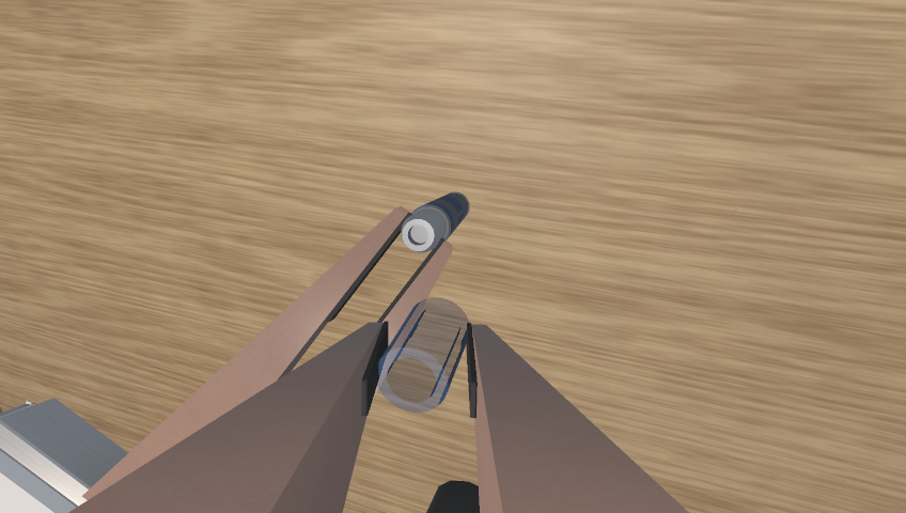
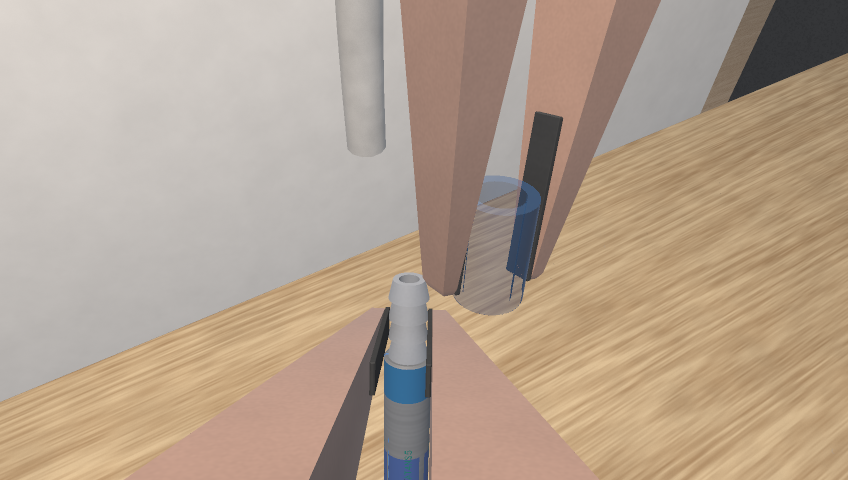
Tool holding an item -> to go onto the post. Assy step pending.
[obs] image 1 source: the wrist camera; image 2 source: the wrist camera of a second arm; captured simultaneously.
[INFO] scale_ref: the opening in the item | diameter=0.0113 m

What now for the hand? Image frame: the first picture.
Tilt the item's rear end 8° right and 12° up in the image, pivoting on its leading end. Shift the item 5.8 mm left and 23.1 mm up in the image. Then guide it straight on.
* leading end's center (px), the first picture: (439,326)
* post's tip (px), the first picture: (418,235)
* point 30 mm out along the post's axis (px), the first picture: (398,250)
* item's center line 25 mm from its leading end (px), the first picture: (412,377)
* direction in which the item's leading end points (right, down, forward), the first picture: [0.21, -0.35, 0.91]
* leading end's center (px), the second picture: (486,292)
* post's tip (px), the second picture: (409,278)
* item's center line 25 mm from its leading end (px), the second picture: (499,198)
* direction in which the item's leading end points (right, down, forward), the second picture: [-0.04, 0.82, 0.57]
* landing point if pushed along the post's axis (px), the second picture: (485,307)
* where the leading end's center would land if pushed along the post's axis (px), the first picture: (440,322)
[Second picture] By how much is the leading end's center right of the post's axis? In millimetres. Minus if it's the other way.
19.1
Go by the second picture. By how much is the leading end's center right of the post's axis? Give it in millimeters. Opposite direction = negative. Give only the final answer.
19.1
